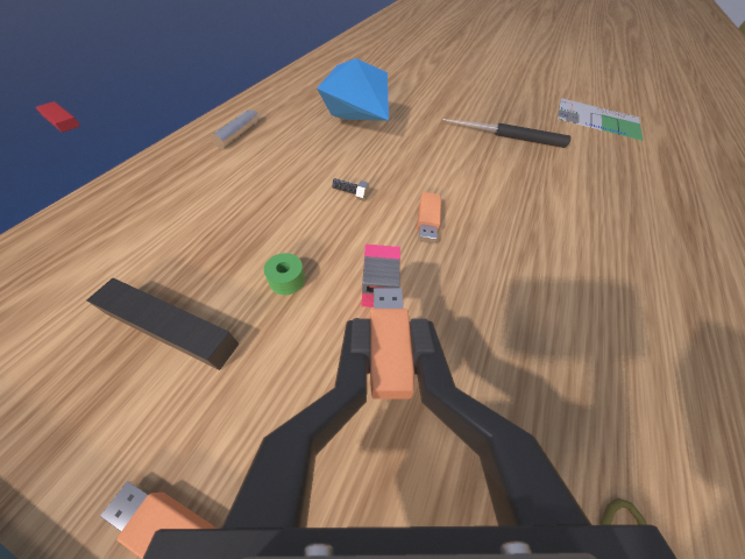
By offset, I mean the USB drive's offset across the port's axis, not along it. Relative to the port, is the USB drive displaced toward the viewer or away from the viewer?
Toward the viewer

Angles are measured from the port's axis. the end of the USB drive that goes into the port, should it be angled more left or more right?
right

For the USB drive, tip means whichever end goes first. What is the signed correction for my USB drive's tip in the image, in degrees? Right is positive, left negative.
3°

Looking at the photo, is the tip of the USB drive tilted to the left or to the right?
To the left.

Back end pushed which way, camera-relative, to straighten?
Away from the camera.

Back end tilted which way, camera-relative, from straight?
Toward the camera.

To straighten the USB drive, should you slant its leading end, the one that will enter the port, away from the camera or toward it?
toward

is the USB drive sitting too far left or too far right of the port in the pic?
too far right

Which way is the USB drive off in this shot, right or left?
It's off to the right.

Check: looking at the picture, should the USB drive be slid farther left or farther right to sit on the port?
Farther left
